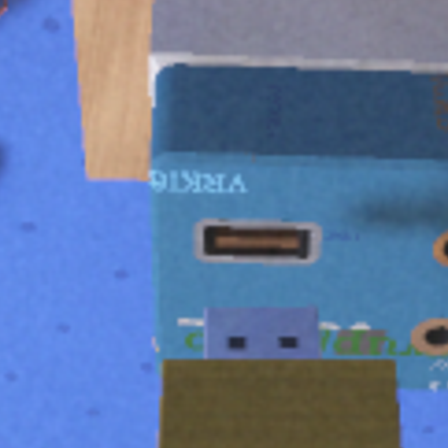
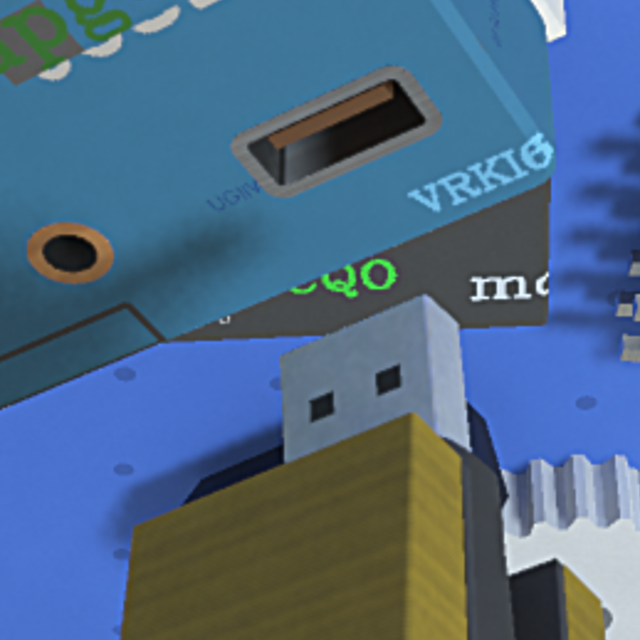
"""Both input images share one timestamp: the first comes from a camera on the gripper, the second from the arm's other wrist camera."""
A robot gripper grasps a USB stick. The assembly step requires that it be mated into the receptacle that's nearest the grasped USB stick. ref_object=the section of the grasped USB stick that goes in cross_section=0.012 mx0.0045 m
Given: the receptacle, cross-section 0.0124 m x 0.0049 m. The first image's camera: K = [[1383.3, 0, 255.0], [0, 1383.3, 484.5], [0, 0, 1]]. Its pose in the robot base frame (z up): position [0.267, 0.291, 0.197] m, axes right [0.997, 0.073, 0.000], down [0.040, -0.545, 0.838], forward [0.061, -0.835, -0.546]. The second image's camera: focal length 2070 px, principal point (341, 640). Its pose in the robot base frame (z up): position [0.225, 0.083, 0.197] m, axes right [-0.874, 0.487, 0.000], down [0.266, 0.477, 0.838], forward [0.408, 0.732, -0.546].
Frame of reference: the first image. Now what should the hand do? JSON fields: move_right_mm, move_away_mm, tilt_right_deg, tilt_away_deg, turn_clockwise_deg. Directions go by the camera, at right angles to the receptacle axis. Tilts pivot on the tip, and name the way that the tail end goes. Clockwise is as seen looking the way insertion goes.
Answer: {"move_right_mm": -0.4, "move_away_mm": 4.6, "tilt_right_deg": -1, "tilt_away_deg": 8, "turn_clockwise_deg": 2}
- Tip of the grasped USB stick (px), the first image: (261, 321)
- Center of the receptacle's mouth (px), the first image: (257, 242)
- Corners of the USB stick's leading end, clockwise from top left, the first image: (204, 306), (318, 304), (316, 336), (205, 337)
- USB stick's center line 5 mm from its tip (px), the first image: (262, 353)
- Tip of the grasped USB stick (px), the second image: (367, 338)
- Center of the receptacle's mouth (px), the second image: (335, 133)
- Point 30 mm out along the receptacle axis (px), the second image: (335, 467)
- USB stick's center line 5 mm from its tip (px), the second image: (372, 399)
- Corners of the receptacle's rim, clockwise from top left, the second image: (243, 144), (394, 75), (429, 122), (280, 187)
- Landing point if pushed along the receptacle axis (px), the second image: (366, 175)
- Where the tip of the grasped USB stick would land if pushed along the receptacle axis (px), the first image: (260, 213)

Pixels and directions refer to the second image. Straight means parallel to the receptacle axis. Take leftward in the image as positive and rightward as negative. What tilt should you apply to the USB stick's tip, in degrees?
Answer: -3°

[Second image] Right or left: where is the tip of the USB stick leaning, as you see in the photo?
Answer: left
